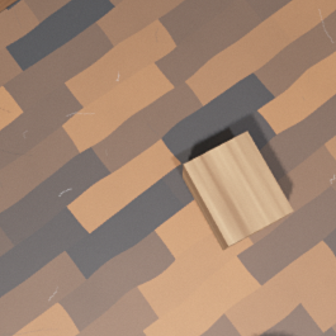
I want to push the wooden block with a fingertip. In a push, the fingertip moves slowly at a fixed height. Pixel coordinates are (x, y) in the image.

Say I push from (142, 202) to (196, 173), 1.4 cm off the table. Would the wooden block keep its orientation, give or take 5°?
No.
